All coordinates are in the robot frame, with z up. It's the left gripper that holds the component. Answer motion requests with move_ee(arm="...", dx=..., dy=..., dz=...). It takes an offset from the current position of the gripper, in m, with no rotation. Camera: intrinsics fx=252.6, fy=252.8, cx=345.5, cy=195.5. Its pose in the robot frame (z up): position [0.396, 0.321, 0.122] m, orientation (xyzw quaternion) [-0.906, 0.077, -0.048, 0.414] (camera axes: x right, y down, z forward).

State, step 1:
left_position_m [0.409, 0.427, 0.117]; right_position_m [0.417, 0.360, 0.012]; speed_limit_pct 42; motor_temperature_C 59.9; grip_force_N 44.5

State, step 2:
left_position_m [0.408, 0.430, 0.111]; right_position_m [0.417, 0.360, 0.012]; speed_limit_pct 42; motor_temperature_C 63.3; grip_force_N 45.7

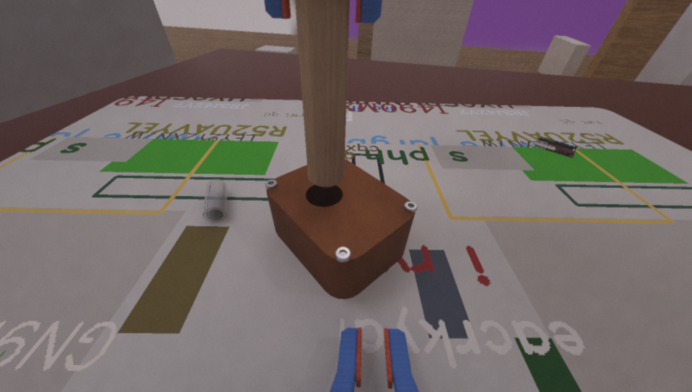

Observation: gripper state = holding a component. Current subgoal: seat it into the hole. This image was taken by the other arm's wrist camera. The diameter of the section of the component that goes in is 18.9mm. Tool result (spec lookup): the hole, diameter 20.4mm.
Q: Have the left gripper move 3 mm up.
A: move_ee(arm="left", dx=0.000, dy=0.000, dz=0.003)
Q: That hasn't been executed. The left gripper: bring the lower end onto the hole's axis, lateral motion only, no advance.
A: move_ee(arm="left", dx=-0.001, dy=-0.002, dz=0.000)
